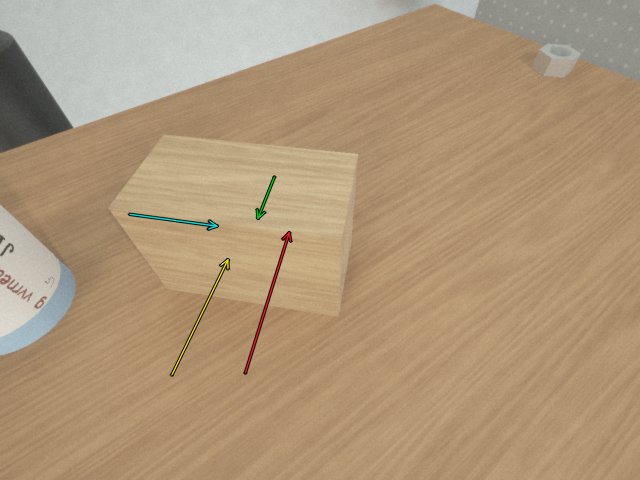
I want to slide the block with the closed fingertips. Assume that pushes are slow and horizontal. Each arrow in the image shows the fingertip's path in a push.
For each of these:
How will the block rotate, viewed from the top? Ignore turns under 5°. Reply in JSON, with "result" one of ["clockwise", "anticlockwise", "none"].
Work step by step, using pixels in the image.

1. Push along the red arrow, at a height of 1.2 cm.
Center of mass: (253, 227)
Path: (245, 373) to (289, 232)
Looking along the push, its line passes 1.3 cm right of the center of mass.
Pushing on the right turns it counterclockwise.
Answer: {"result": "anticlockwise"}
